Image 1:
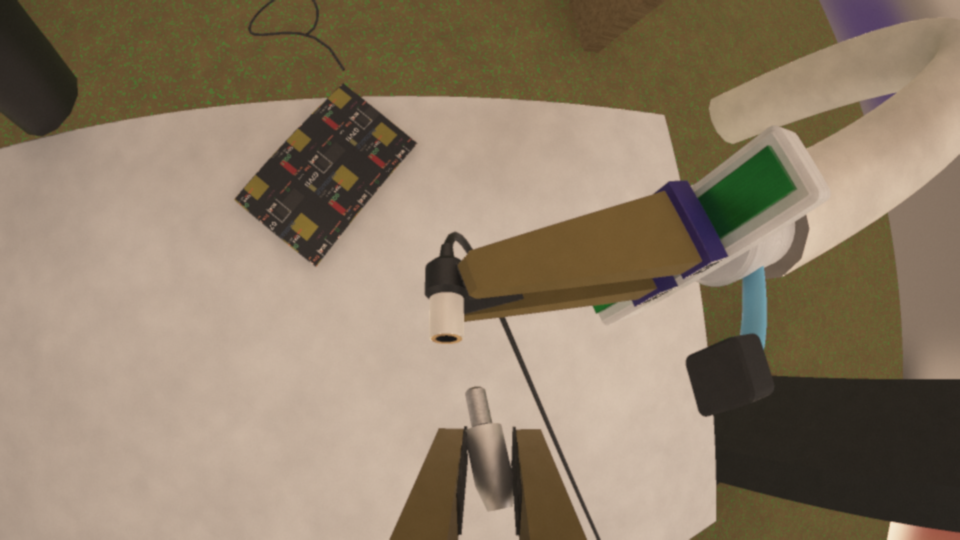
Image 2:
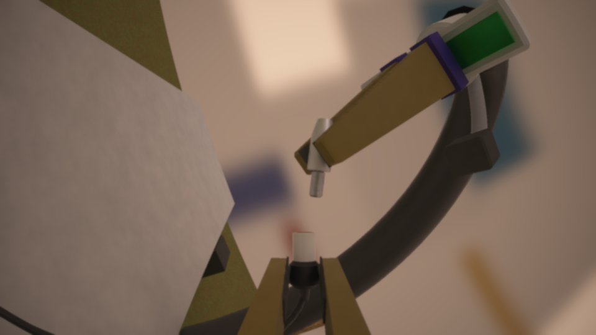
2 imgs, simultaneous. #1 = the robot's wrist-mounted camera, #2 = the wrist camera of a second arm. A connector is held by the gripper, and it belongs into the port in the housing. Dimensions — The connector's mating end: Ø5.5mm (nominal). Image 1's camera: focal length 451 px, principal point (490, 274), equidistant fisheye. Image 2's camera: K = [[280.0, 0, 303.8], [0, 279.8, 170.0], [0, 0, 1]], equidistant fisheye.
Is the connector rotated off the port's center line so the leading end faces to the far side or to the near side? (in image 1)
far side
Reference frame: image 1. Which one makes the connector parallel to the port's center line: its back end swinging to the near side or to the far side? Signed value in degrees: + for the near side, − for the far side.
-4
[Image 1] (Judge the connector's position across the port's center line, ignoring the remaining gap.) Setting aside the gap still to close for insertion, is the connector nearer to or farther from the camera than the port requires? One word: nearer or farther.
nearer
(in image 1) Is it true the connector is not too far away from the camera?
Yes
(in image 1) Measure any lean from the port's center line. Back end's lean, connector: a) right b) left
a
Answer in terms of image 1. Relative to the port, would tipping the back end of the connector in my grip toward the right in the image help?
No
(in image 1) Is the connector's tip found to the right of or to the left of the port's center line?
right
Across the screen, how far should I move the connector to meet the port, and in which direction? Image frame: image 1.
7.3 mm to the left
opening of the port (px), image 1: (446, 338)
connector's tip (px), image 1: (474, 388)
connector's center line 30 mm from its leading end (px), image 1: (498, 500)
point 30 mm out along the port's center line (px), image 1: (447, 447)
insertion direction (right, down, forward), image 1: [-0.04, -0.89, 0.46]
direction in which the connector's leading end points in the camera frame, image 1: [-0.20, -0.84, 0.50]
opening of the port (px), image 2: (304, 232)
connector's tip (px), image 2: (315, 197)
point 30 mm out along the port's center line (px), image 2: (304, 163)
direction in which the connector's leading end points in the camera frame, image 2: [-0.13, 0.99, -0.05]
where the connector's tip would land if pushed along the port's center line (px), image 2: (315, 233)
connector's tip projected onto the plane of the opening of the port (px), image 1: (473, 336)
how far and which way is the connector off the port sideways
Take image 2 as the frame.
4.7 mm right
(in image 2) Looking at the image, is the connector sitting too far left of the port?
No
